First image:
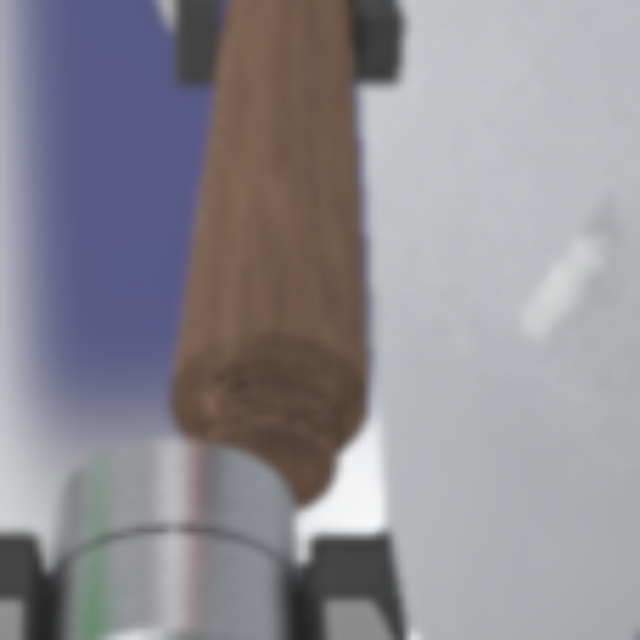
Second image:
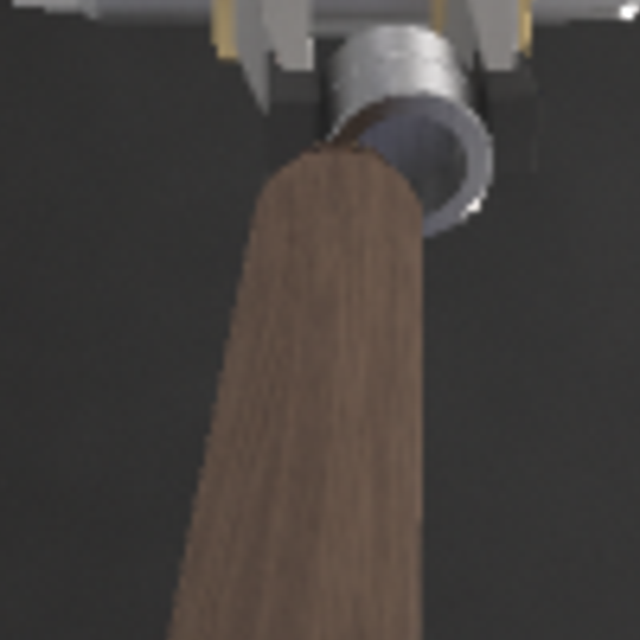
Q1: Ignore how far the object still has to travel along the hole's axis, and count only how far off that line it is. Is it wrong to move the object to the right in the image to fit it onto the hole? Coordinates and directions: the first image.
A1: Yes

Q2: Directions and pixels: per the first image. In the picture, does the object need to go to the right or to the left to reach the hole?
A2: It needs to go to the left.

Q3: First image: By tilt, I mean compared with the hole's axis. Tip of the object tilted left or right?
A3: Left

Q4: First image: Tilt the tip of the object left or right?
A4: Right
